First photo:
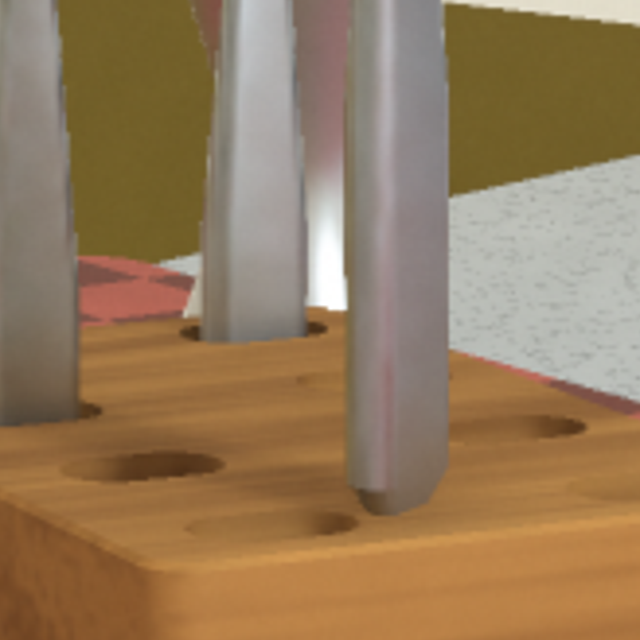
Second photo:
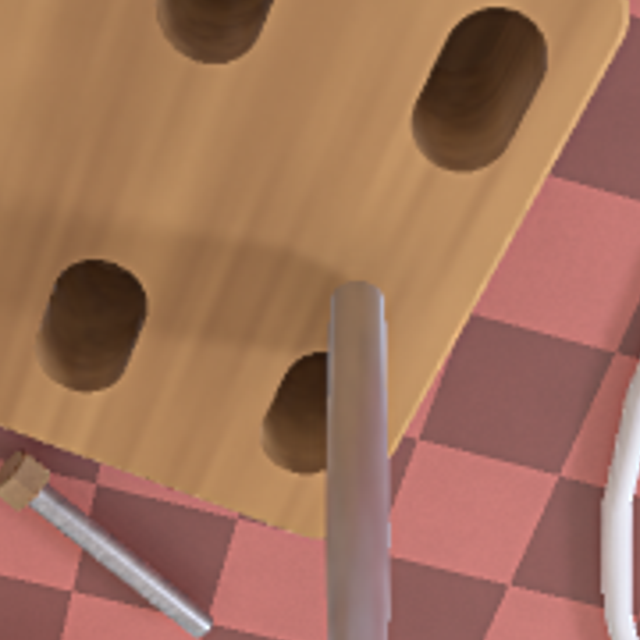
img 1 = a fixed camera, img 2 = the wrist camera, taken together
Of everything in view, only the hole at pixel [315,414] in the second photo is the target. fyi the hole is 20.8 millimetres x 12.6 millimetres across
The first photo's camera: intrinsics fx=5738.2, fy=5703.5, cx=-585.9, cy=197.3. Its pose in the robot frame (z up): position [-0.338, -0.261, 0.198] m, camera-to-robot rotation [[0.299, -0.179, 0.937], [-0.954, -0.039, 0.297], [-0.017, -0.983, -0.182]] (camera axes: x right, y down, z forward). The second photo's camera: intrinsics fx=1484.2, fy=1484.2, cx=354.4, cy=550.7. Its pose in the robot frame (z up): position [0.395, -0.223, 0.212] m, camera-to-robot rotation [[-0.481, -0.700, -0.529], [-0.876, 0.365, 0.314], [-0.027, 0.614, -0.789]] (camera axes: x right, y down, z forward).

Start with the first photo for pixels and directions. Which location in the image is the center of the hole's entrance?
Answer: [273, 526]

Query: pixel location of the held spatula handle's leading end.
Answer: [397, 505]

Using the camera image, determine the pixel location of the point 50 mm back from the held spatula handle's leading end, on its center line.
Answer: [396, 89]

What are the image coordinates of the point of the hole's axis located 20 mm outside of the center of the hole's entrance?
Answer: [274, 356]

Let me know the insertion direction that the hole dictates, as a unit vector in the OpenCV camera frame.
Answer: [0.02, 0.98, 0.18]

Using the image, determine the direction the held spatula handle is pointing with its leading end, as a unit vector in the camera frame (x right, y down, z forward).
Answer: [0.05, 0.97, 0.25]

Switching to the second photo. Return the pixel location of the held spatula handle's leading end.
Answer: [357, 314]

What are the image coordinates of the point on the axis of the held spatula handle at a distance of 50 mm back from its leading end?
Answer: [357, 571]

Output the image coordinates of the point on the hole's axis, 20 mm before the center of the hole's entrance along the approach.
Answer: [308, 499]

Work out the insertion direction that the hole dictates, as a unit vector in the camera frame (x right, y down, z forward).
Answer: [0.03, -0.61, 0.79]

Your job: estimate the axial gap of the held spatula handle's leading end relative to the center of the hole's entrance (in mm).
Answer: 0 mm

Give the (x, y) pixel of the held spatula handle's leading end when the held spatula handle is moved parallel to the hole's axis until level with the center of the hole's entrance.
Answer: [357, 312]

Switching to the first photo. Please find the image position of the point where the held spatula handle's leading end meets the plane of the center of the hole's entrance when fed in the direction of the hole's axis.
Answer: [397, 509]

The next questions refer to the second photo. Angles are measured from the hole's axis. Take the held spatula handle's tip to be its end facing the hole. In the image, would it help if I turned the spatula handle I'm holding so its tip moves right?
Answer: Yes

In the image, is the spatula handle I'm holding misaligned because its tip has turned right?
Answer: No

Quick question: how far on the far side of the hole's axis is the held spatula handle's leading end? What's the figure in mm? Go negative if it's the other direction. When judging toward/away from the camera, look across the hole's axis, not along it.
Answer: -16

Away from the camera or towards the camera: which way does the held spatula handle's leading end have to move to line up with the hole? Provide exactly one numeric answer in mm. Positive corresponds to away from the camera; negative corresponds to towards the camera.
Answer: 16

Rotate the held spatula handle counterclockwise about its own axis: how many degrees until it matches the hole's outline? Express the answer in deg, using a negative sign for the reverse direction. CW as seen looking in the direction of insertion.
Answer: -24

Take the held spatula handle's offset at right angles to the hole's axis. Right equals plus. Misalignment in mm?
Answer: 5 mm

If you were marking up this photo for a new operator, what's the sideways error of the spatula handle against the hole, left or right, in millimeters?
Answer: Right, 5 mm

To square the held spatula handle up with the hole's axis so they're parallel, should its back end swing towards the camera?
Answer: yes

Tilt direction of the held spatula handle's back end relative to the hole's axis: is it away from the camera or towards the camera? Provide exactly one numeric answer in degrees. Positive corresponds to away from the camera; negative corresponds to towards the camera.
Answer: 4

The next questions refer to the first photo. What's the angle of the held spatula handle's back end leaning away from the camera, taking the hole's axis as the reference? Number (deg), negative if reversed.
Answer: -4

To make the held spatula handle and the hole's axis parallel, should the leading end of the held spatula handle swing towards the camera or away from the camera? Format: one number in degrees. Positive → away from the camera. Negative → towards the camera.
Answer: -4

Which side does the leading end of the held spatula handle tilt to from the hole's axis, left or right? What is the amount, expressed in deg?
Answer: right, 1°
